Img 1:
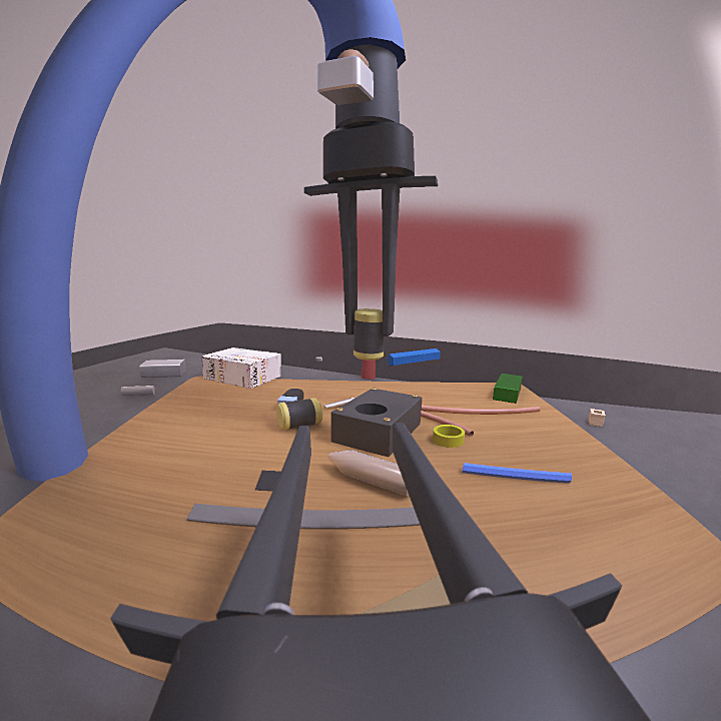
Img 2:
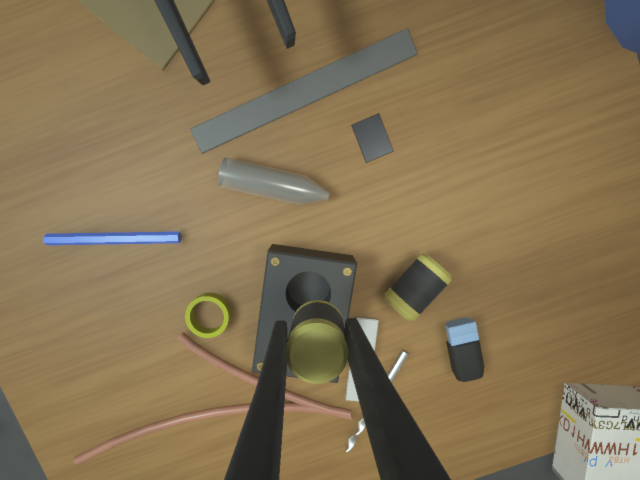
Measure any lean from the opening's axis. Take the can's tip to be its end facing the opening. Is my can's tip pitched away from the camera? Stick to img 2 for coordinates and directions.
Yes.
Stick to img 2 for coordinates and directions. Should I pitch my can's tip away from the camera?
No.
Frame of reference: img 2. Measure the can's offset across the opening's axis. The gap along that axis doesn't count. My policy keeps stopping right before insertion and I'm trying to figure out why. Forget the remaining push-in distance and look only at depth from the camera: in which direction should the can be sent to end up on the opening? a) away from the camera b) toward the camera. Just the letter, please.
b
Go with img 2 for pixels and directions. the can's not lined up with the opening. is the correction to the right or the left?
to the left
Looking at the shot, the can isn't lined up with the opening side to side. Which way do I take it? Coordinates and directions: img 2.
Left
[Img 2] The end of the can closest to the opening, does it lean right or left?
It leans right.
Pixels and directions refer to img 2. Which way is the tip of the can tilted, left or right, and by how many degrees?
Right, 2 degrees
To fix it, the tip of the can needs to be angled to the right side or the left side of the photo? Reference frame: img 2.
It needs to be angled to the left side.
